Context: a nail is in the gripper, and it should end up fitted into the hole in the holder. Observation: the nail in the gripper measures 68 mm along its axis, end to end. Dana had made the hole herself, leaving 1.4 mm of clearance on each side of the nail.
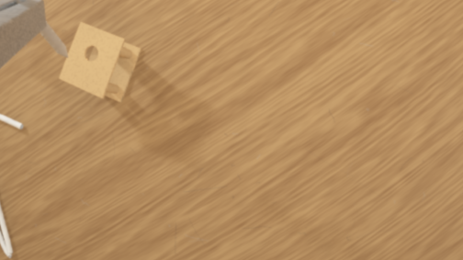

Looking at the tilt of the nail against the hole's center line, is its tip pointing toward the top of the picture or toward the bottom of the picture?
down
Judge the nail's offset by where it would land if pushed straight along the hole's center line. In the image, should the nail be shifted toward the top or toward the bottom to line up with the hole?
Toward the top
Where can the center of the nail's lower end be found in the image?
[67, 57]
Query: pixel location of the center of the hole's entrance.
[91, 53]
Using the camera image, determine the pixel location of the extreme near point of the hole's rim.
[97, 56]
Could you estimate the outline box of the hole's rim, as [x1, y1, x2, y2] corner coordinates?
[84, 45, 98, 61]
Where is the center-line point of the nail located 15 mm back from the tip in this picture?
[54, 40]
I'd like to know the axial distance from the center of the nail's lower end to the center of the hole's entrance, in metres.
0.0213
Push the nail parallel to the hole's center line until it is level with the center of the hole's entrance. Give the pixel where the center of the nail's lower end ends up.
[88, 65]
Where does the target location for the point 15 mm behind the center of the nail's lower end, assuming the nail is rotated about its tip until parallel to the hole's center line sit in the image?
[51, 50]
